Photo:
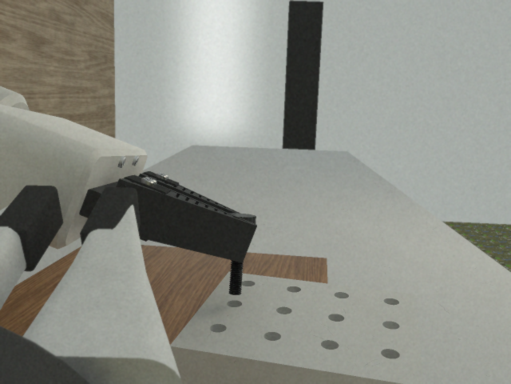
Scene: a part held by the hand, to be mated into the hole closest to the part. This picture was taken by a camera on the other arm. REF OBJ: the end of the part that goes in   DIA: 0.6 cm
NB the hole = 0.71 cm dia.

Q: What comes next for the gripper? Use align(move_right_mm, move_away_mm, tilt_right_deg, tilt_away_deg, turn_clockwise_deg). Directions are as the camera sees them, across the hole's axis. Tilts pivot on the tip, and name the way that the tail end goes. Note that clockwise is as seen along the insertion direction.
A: align(-0.2, 0.4, -3, -10, 0)
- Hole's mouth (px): (234, 303)
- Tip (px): (234, 293)
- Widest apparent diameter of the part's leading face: 13 px
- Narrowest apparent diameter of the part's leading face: 3 px
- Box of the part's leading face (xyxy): [228, 292, 241, 295]
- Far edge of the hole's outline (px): (234, 300)
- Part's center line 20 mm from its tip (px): (237, 250)
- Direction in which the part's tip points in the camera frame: [-0.07, 1.00, 0.07]
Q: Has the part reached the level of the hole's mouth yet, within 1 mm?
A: No
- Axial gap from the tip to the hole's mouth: 5 mm
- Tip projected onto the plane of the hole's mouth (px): (234, 304)
